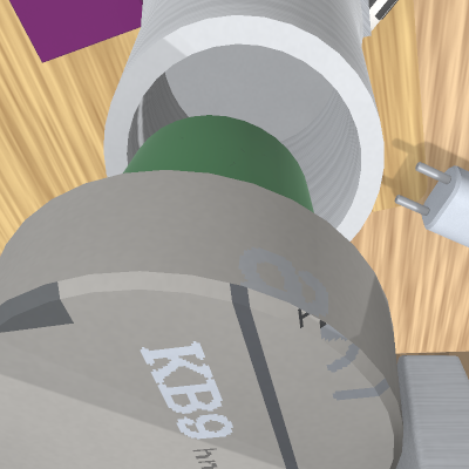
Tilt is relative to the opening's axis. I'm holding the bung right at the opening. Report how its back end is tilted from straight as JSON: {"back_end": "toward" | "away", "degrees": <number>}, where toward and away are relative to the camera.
{"back_end": "away", "degrees": 4}

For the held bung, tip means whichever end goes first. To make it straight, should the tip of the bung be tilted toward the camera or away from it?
The tip should be tilted 4° away from the camera.

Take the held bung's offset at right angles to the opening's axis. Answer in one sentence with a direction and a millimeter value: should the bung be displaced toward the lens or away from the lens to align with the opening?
It should be displaced 4.0 mm toward the lens.

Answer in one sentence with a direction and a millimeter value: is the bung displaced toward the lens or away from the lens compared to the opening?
It is displaced 4.0 mm away from the lens.

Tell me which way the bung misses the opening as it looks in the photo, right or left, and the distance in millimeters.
Left, 3.4 millimeters

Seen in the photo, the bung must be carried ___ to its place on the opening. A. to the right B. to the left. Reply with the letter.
A

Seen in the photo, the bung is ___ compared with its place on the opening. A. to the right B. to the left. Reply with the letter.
B

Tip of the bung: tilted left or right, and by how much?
Right by 2°

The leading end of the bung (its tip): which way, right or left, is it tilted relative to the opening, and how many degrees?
Right, 2°
